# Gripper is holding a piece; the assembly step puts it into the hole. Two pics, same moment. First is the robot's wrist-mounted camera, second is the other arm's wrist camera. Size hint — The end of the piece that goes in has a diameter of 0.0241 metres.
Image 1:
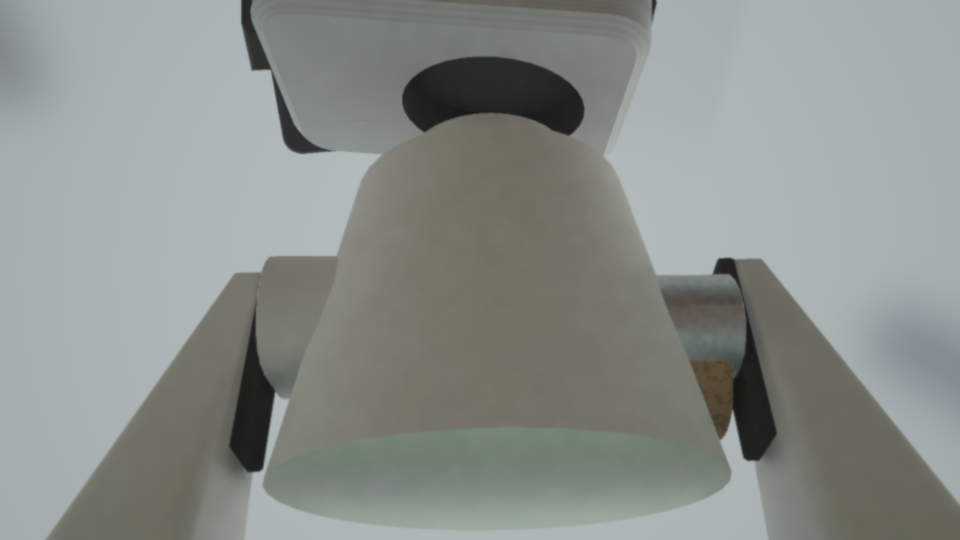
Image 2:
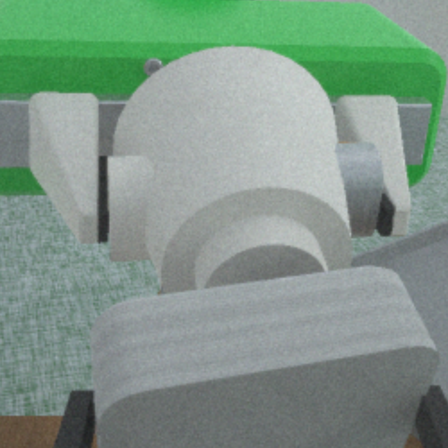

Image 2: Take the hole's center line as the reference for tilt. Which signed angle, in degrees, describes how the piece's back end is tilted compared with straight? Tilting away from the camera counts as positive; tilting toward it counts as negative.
+9°

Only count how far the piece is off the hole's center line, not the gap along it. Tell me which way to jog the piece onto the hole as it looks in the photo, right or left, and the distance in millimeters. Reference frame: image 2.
Left, 0.6 millimeters

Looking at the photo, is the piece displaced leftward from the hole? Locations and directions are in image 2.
No

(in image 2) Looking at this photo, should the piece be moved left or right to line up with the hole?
It should be moved left.

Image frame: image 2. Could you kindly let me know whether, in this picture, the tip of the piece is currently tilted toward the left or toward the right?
The tip is tilted toward the left.

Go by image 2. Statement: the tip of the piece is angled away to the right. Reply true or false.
false

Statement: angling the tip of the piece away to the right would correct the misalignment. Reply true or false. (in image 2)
true

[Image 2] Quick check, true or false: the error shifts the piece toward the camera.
True
